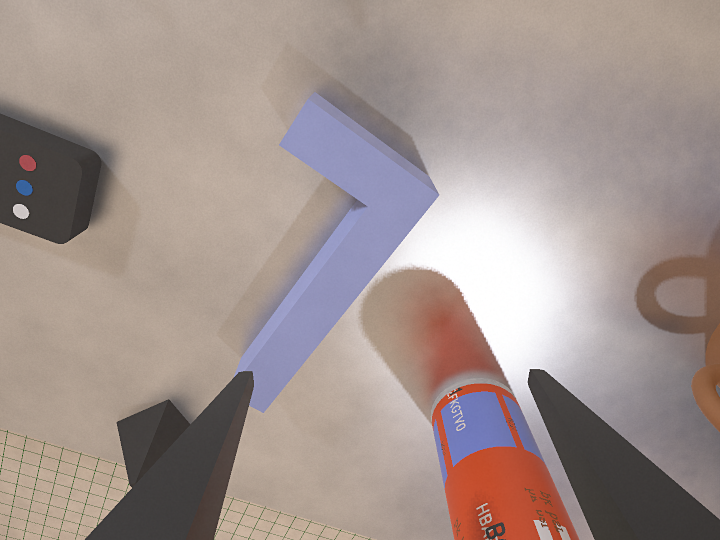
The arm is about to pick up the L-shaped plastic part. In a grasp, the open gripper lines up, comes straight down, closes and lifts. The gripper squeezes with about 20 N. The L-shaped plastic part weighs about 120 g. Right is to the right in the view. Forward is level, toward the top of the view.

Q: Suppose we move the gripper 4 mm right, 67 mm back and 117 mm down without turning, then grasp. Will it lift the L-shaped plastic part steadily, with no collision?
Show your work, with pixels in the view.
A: Open fingertips: (316, 341) and (445, 340)
Their height above the table: 13 mm
Way in: a finger hits the L-shaped plastic part at (307, 357).
Answer: No.
